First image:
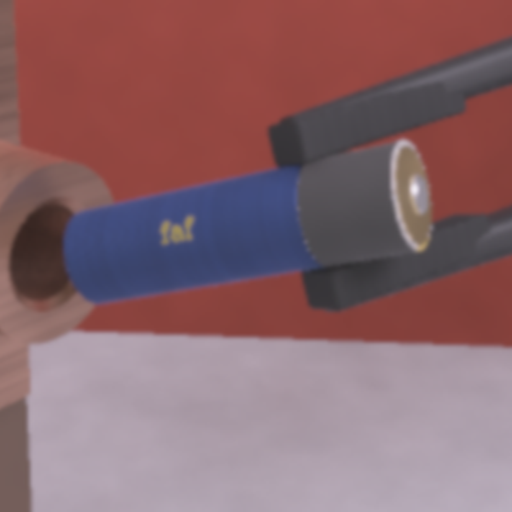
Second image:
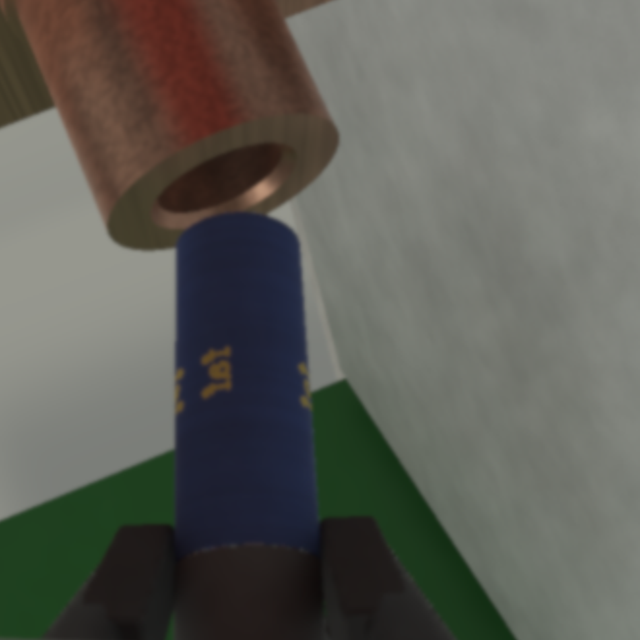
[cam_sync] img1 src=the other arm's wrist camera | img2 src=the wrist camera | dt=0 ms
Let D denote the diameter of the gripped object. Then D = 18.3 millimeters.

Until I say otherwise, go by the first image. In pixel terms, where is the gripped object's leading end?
(90, 257)

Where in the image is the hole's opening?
(53, 255)

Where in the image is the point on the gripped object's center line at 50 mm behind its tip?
(329, 211)

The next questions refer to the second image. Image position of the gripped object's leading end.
(237, 248)

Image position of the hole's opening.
(224, 188)

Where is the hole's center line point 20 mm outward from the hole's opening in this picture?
(277, 306)

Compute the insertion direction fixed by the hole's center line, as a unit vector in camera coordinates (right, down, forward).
[-0.38, -0.90, 0.21]

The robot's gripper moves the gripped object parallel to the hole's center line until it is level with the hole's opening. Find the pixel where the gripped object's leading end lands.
(212, 190)

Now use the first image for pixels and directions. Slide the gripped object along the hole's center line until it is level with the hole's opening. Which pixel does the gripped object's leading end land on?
(55, 245)

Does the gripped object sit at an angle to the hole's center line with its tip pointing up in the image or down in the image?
down

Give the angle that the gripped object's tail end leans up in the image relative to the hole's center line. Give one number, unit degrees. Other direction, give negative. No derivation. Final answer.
25

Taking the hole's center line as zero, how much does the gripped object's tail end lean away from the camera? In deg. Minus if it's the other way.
4

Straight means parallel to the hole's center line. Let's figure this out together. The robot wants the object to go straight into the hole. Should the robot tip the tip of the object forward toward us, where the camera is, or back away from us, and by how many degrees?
Back away from us, 4 degrees.

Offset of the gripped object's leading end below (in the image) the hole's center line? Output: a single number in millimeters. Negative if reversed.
-2.1

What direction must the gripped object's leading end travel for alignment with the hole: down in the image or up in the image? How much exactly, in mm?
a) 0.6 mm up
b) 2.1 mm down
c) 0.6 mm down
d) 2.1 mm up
b

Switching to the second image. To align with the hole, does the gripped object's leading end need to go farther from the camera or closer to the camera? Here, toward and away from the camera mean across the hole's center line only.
farther

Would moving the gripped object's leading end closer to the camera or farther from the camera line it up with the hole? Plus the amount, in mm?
farther, 1.1 mm

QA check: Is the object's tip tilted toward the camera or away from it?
The tip is tilted 19° away from the camera.

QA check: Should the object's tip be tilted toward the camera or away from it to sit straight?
The tip should be tilted 19° toward the camera.
